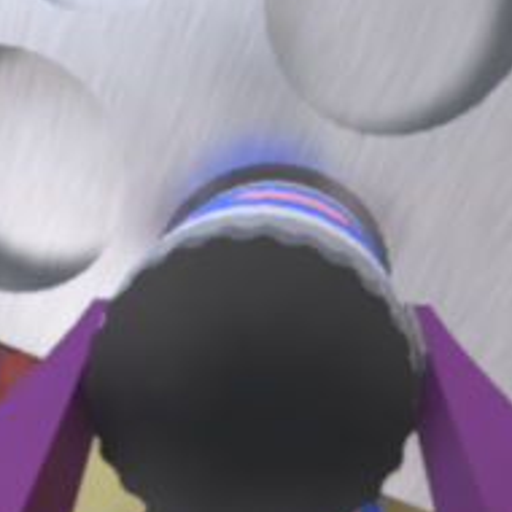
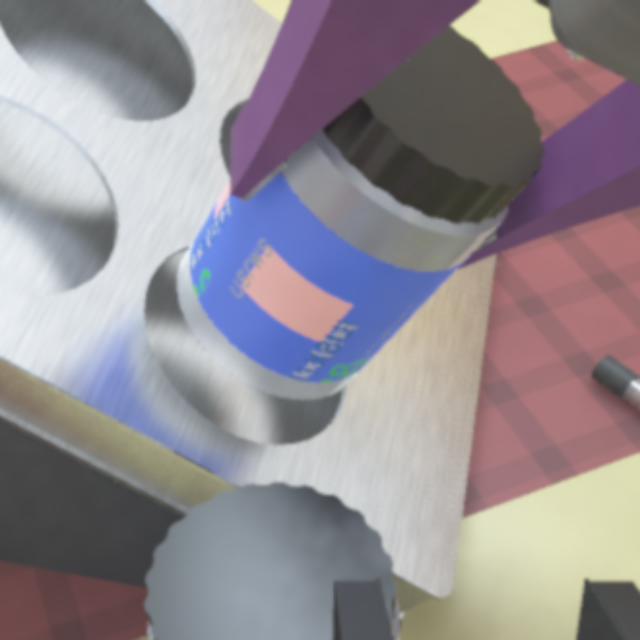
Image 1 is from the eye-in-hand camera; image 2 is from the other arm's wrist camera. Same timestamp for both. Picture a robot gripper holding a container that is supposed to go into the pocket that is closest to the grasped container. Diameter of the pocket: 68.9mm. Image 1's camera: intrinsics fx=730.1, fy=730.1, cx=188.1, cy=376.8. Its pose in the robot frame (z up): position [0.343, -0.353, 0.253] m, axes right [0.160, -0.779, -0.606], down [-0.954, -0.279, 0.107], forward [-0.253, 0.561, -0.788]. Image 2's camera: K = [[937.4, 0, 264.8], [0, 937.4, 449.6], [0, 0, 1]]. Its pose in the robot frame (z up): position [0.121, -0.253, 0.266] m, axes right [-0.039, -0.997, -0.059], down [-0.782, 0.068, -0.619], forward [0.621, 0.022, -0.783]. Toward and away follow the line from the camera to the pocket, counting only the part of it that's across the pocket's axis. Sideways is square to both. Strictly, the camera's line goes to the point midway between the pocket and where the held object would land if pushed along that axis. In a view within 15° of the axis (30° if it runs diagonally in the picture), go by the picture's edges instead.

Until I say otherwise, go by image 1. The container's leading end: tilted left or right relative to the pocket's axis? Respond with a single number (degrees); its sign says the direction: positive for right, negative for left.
3

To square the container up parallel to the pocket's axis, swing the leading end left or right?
left

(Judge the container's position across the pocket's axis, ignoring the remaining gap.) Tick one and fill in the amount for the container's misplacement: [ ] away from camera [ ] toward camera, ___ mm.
Toward camera, 1 mm

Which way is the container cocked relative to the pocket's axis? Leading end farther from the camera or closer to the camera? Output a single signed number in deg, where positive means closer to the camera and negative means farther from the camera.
-4

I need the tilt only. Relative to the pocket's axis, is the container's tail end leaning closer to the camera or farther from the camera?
closer

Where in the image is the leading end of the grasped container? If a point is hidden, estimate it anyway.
(270, 292)

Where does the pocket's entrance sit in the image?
(269, 285)

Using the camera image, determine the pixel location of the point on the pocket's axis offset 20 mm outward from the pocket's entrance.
(269, 306)

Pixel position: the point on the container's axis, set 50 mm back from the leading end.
(258, 344)

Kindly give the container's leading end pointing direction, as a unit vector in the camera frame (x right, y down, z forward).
[0.15, -0.33, 0.93]

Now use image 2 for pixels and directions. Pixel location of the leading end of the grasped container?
(270, 316)

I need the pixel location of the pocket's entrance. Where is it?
(251, 340)

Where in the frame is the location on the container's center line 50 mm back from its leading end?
(361, 196)

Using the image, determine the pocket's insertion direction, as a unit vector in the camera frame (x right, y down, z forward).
[-0.50, 0.43, 0.75]

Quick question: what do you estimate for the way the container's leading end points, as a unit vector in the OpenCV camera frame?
[-0.45, 0.49, 0.75]

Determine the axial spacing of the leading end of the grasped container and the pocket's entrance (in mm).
11 mm

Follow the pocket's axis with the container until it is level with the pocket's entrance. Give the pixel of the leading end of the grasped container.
(251, 336)

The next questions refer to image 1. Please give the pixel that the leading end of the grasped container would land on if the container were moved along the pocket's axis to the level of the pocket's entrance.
(269, 281)

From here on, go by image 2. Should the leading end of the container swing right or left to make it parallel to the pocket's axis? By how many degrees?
left, 5°

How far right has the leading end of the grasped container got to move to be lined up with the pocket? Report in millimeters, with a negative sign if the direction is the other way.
1
